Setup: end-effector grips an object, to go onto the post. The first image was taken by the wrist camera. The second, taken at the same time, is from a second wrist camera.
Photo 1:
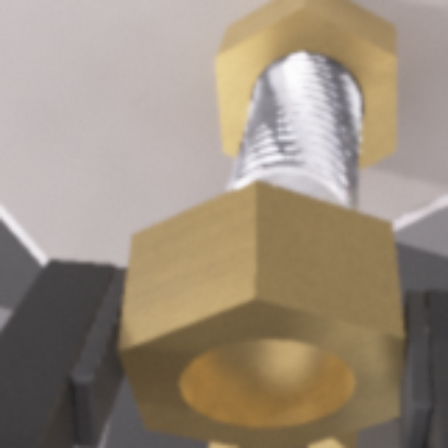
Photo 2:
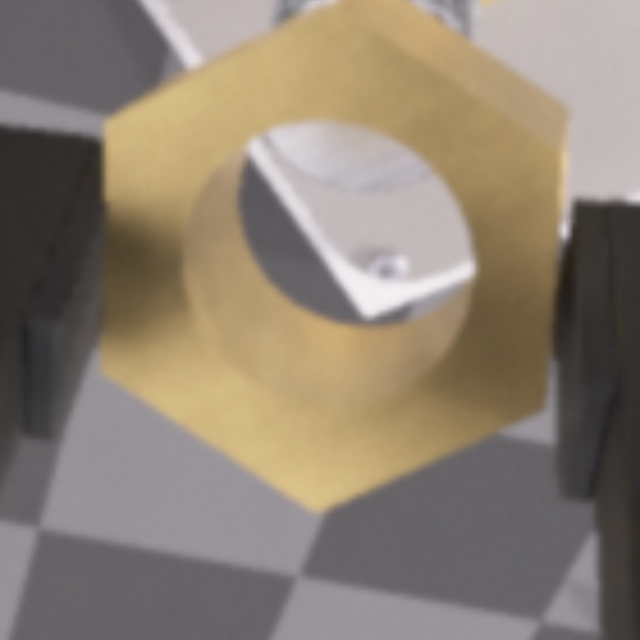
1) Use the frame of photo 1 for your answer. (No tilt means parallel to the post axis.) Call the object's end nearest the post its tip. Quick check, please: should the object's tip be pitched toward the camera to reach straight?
No
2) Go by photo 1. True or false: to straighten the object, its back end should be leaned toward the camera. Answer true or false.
true
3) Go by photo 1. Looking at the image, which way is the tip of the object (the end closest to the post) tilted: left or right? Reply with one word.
left
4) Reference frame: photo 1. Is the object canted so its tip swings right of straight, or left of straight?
Left
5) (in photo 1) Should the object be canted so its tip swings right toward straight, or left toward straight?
Right
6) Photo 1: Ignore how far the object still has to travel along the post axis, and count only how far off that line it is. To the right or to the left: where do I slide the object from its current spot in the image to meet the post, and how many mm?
To the right, 2 mm
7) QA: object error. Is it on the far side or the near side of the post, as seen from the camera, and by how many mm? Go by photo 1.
Near side, 1 mm
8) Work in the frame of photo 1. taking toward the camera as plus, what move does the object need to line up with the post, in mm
-1 mm
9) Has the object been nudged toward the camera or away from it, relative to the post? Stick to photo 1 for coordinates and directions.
Toward it
